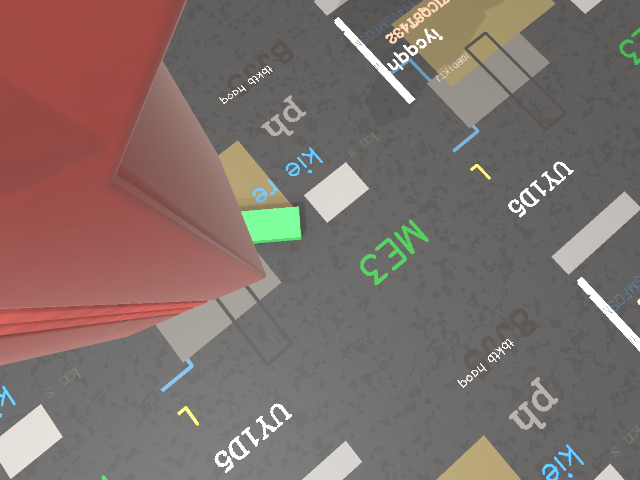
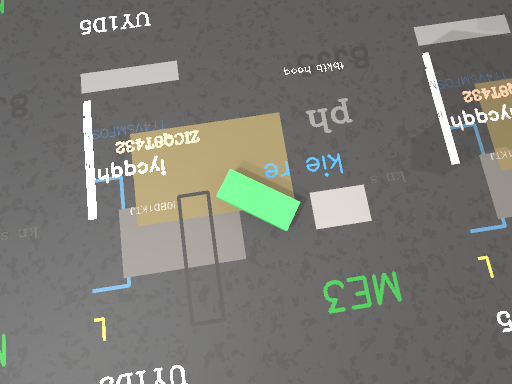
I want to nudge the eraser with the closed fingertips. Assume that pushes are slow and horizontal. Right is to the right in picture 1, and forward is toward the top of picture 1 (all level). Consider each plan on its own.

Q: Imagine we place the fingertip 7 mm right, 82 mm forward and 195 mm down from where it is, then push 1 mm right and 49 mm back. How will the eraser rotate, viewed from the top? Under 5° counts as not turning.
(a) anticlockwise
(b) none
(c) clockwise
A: c

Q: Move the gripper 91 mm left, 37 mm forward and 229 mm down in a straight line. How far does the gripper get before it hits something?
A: About 221 mm

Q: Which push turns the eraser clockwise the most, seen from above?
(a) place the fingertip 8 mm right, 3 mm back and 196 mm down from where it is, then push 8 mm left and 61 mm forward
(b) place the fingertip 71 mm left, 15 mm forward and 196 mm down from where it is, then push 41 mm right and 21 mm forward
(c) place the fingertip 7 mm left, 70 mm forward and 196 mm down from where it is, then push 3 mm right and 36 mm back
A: (c)

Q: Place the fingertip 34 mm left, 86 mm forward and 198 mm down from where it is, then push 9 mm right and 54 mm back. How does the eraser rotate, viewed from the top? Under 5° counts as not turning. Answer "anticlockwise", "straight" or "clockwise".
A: anticlockwise

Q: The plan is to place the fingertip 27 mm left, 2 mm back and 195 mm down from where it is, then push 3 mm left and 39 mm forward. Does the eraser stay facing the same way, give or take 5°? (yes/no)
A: no

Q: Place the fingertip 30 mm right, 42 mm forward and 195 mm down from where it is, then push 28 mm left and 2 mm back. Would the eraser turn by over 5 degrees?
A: No.

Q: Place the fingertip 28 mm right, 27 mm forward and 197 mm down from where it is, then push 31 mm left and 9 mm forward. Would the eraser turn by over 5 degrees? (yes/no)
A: no

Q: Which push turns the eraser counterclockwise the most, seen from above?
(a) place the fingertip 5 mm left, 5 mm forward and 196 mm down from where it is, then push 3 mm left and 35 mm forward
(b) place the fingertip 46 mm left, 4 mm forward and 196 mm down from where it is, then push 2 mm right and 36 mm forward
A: (a)

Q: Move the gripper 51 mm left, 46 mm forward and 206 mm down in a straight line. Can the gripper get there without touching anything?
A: No
